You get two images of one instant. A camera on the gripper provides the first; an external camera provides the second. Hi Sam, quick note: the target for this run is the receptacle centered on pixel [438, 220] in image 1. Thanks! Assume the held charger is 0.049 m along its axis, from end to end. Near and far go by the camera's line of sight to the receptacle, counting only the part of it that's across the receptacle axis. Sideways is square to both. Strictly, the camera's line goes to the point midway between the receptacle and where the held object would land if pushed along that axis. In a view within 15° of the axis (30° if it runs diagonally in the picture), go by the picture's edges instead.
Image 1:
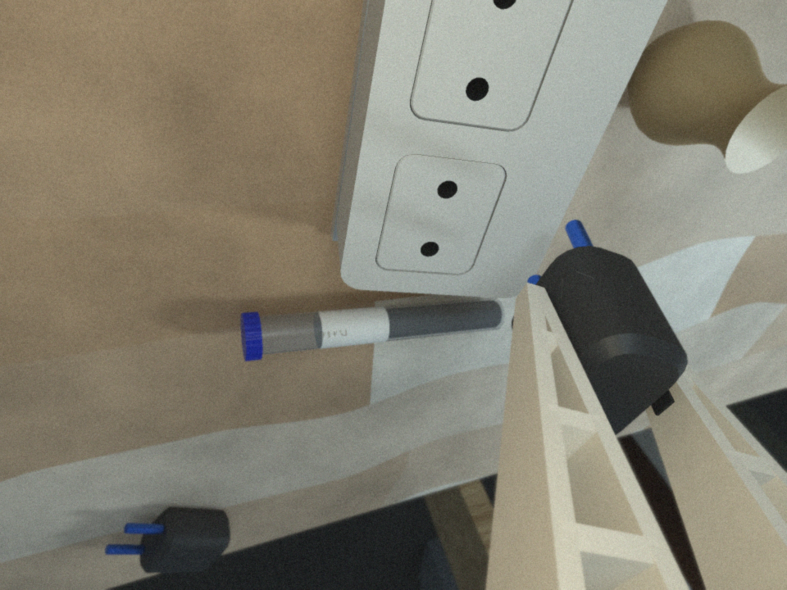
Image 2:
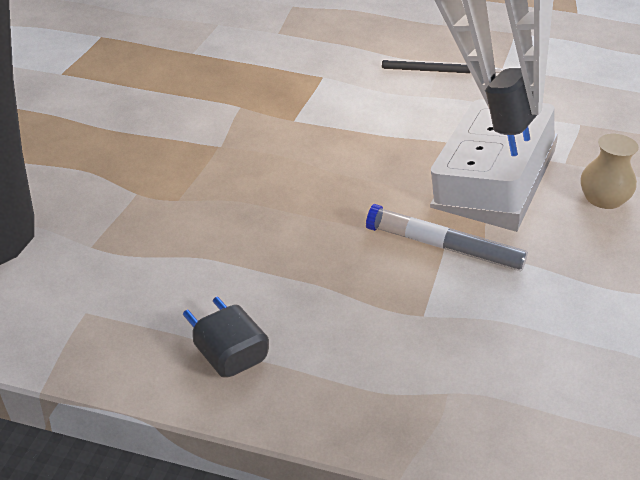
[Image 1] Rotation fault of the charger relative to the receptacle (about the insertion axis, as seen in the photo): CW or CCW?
CW

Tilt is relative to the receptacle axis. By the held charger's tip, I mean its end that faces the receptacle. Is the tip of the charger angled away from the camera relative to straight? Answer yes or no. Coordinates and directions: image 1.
yes

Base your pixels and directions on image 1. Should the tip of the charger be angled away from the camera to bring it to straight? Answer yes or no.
no

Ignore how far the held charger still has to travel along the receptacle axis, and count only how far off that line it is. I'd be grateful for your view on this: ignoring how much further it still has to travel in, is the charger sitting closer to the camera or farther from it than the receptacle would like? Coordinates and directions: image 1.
farther

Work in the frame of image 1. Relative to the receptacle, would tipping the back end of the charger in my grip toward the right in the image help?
Yes

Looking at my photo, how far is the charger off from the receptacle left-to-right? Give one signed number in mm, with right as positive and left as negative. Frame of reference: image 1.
+23.5 mm

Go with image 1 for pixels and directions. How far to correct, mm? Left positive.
23.5 mm

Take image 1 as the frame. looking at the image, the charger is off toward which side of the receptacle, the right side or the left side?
the right side
